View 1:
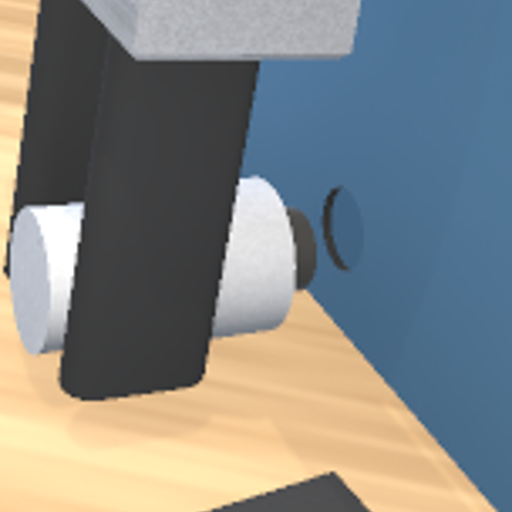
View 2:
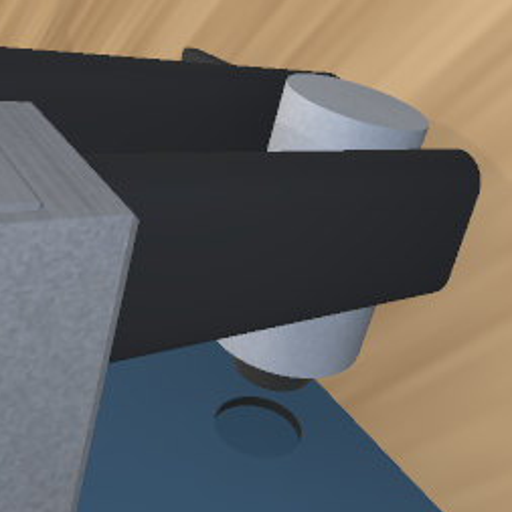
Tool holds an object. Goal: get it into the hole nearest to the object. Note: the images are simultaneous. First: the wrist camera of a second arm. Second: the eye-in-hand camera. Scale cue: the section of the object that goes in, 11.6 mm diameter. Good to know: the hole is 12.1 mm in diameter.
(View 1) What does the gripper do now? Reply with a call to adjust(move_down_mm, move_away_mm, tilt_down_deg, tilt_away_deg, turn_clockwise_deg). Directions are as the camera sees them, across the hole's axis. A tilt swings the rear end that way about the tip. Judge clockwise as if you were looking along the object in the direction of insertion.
adjust(-2.0, 1.1, 0, 0, 0)
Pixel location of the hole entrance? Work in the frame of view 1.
[342, 229]
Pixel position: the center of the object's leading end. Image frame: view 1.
[298, 248]
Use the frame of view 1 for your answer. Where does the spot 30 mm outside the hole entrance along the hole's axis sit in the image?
[150, 251]
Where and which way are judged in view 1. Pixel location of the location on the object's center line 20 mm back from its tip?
[166, 264]
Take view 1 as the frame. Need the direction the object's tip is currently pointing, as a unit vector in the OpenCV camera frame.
[0.88, 0.01, 0.47]
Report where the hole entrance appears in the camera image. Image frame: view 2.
[258, 425]
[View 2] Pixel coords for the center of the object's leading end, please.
[273, 365]
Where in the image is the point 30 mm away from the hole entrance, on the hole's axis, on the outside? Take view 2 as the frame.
[321, 231]
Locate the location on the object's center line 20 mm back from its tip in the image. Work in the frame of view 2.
[315, 236]
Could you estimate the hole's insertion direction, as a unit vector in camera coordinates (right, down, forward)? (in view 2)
[-0.31, 0.91, 0.26]
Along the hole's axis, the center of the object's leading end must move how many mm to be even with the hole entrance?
8.2 mm
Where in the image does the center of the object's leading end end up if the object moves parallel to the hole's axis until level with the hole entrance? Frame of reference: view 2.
[257, 414]
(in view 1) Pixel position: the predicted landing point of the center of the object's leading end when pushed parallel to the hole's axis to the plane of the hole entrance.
[347, 242]
